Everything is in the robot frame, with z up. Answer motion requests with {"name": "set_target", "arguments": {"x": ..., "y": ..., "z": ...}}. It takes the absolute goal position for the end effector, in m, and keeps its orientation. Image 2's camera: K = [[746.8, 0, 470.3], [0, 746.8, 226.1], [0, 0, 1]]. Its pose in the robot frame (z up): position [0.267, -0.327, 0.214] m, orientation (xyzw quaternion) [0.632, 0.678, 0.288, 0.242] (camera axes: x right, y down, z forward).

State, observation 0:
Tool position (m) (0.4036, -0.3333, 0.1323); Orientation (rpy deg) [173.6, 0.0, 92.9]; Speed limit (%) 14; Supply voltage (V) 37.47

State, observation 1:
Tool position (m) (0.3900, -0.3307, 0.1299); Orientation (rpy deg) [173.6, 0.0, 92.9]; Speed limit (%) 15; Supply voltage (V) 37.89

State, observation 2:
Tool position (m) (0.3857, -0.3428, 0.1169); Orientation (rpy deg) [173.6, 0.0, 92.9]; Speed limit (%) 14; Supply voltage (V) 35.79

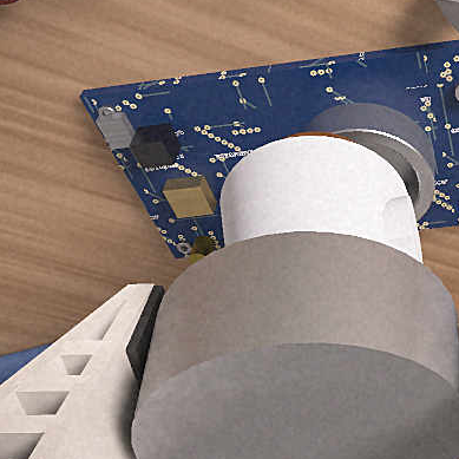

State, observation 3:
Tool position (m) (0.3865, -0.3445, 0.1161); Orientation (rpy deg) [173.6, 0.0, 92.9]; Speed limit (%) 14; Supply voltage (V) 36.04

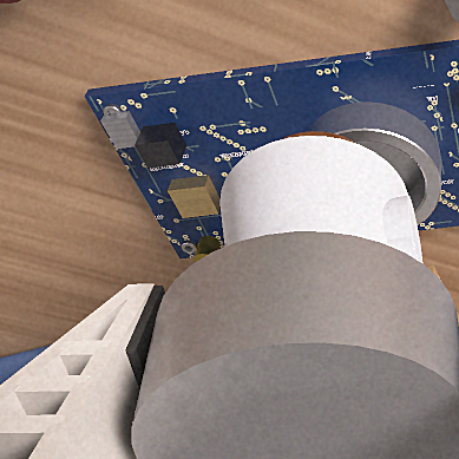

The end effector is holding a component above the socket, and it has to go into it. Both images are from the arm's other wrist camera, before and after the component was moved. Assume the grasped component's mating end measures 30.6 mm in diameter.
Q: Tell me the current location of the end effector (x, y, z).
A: (0.3865, -0.3445, 0.1161)
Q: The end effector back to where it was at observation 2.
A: {"name": "set_target", "arguments": {"x": 0.3857, "y": -0.3428, "z": 0.1169}}
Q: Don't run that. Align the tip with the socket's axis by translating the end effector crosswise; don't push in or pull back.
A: {"name": "set_target", "arguments": {"x": 0.4017, "y": -0.3332, "z": 0.1161}}
